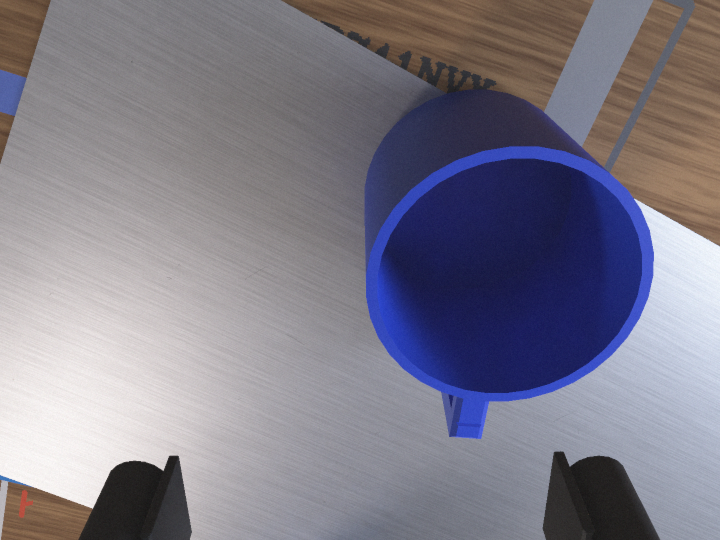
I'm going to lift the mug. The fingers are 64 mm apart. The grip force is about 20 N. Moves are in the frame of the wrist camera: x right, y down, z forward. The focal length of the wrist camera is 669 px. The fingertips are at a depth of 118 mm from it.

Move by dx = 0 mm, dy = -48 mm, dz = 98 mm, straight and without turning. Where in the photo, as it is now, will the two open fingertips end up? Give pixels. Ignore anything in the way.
(264, 244) and (462, 242)

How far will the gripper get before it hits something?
All the way
